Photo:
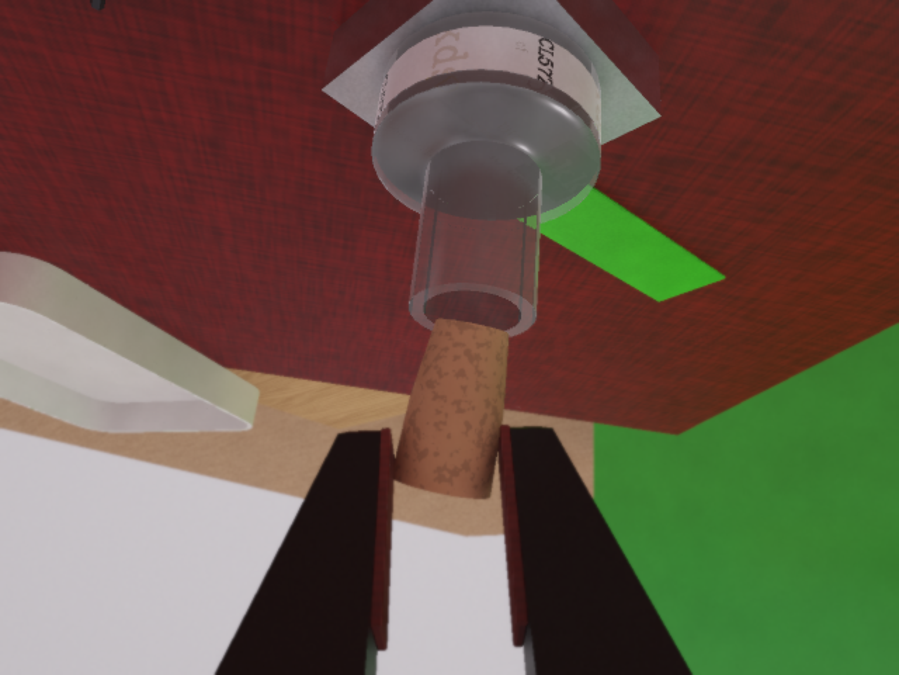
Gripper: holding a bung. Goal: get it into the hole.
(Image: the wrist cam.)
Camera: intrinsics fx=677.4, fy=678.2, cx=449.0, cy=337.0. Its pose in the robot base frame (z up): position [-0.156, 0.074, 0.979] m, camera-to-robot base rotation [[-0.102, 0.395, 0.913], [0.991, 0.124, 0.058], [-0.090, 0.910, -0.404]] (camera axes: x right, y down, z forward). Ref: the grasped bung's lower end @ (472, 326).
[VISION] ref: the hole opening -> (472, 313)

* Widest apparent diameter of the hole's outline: 98 px
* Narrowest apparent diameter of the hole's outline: 43 px
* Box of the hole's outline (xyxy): [423, 290, 521, 334]
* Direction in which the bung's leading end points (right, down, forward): [0.20, -0.98, 0.07]
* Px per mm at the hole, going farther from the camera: 2.3
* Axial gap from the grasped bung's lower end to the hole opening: 3 mm
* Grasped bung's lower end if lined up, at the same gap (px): (471, 326)

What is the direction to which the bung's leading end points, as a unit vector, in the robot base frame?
[-0.34, 0.08, -0.94]

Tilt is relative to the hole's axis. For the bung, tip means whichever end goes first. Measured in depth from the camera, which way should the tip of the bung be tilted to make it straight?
Away from the camera

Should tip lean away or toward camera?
away

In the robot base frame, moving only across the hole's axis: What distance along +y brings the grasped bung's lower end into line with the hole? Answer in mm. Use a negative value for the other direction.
0

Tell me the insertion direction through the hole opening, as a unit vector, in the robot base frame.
[0.00, 0.00, -1.00]

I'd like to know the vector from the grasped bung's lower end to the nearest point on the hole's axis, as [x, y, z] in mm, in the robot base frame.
[-0.2, -0.3, 0.0]
